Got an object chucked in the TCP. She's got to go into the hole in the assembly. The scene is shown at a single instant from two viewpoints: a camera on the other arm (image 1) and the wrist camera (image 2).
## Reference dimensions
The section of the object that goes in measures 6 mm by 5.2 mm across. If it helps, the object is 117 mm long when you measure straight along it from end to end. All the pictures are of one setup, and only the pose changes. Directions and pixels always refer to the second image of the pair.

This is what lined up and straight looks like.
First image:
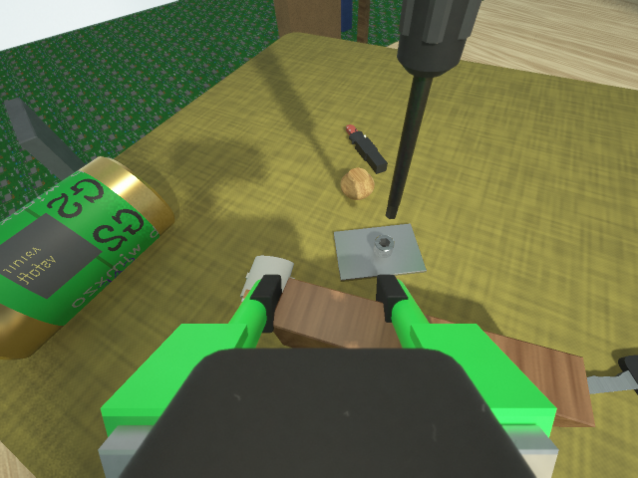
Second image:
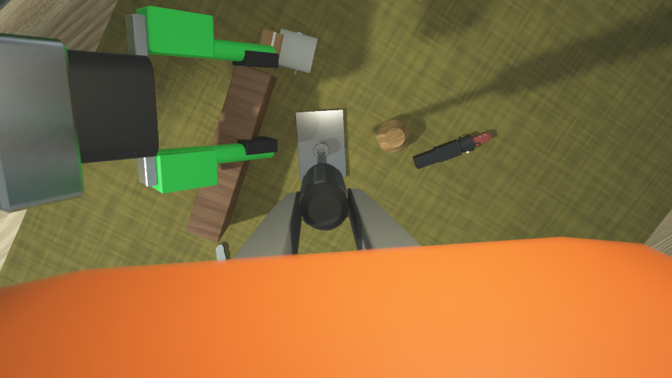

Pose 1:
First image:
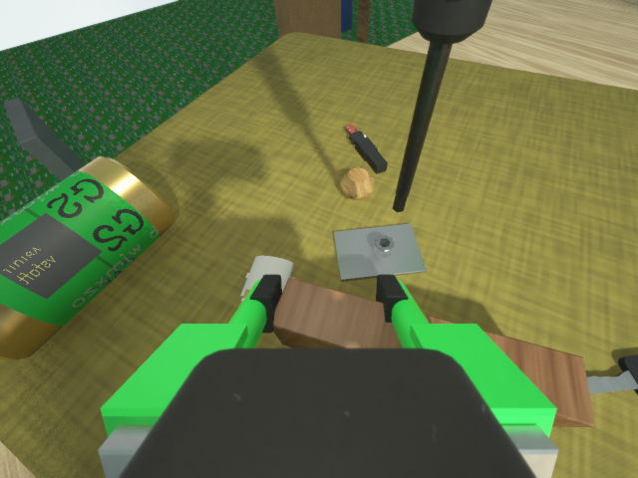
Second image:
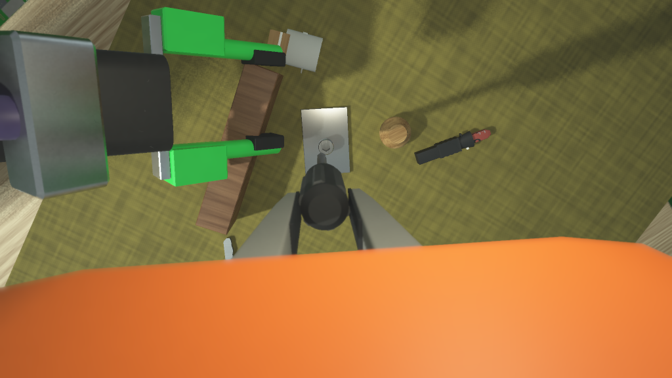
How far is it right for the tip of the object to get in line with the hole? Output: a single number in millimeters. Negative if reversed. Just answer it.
3.6
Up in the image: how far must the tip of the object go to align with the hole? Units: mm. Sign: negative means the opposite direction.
1.4
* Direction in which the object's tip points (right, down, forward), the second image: [-0.05, -0.23, 0.97]
